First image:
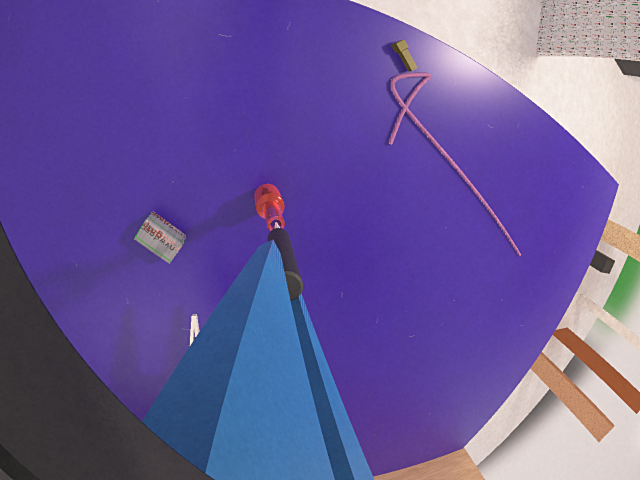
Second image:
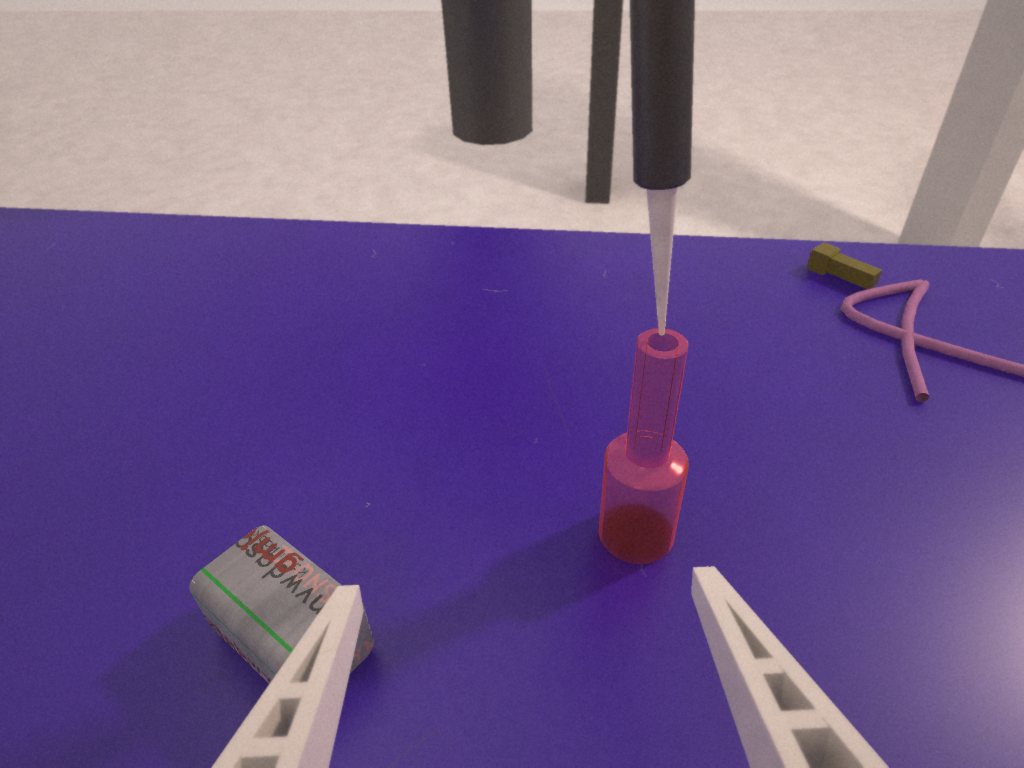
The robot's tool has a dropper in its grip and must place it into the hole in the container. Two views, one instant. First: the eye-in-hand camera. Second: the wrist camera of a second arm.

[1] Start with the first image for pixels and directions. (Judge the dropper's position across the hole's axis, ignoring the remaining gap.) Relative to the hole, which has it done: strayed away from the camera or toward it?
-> toward
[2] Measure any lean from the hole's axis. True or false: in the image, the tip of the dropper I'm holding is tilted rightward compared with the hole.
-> True
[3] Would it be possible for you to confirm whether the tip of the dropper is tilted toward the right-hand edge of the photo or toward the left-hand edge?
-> It is tilted toward the right-hand edge.
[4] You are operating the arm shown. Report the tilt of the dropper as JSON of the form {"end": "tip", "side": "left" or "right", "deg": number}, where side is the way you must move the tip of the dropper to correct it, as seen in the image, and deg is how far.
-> {"end": "tip", "side": "left", "deg": 2}
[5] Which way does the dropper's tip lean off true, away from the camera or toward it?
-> Away
